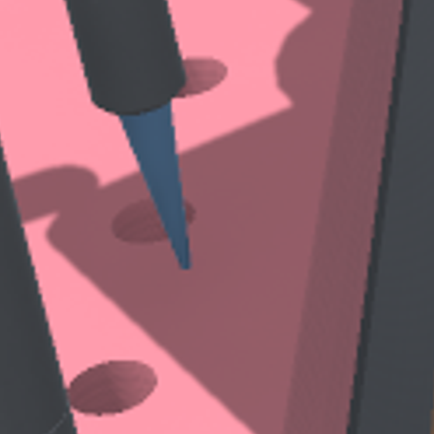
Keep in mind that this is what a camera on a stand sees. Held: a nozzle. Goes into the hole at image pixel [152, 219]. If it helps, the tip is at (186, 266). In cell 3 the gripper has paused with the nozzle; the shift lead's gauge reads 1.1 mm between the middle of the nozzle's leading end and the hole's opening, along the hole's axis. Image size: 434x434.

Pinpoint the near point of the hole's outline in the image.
(158, 241)

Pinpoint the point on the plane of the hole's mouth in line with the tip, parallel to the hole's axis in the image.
(188, 275)

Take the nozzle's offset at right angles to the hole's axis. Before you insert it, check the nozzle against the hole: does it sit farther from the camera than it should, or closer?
Closer

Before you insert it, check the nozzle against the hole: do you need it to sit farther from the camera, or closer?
Farther

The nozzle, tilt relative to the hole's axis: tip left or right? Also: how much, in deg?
1° right

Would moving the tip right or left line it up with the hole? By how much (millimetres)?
2 mm left

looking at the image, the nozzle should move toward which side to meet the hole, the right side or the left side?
the left side
